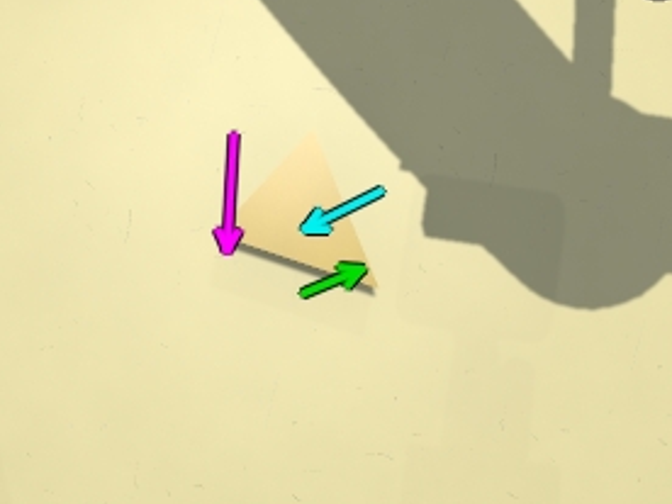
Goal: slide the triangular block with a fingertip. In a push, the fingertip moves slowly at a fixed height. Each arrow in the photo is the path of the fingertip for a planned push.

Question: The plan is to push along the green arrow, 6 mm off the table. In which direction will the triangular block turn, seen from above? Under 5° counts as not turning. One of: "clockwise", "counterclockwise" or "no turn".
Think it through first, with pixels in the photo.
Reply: The push goes from [303, 293] to [362, 269].
In the photo, it goes mostly right.
The center of mass is at [302, 217].
The push's line passes below the center of mass.
Pushing right, below the center of mass, turns it counterclockwise.
Answer: counterclockwise
